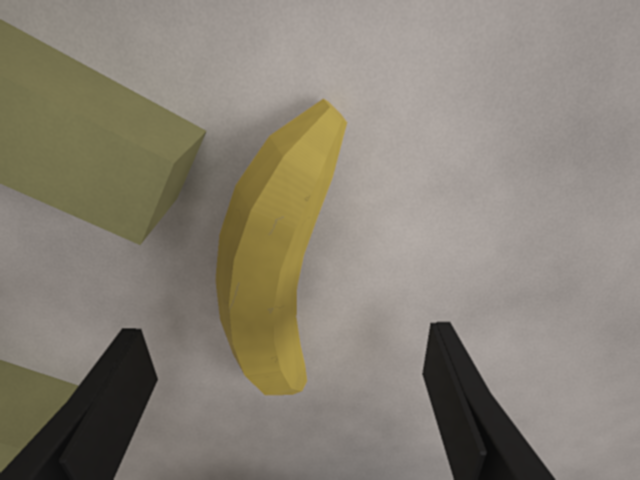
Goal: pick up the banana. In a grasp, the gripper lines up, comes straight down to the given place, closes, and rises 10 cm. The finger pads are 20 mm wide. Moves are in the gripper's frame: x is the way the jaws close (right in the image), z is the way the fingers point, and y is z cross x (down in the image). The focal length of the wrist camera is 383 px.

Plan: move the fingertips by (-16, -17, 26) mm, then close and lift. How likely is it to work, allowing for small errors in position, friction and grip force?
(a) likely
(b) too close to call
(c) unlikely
b

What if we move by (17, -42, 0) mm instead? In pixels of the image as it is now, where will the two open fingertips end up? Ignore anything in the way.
(179, 217) and (521, 210)

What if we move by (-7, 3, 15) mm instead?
(149, 326) and (390, 321)

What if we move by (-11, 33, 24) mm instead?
(166, 370) and (371, 366)

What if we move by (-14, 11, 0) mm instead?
(111, 382) and (373, 377)

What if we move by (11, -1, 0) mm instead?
(190, 350) and (467, 344)
